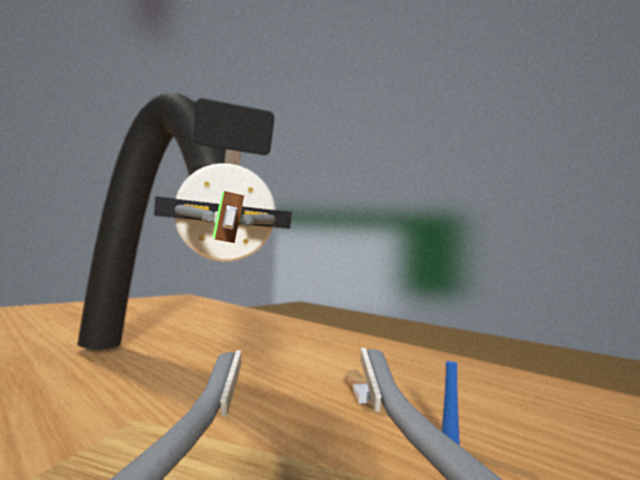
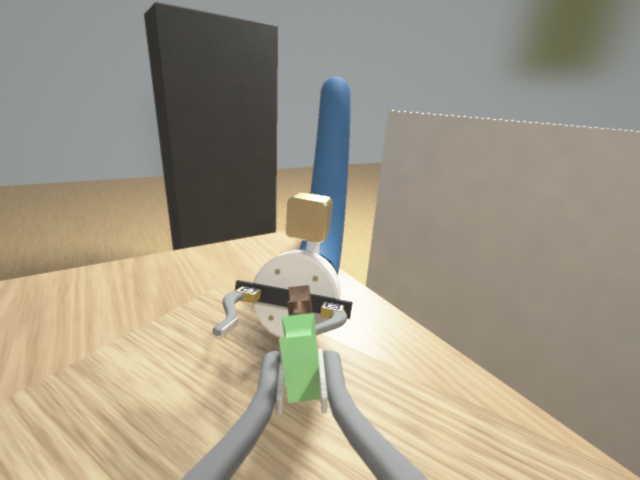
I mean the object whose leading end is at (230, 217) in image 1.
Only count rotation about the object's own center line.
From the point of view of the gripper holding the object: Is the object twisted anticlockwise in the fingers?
Yes
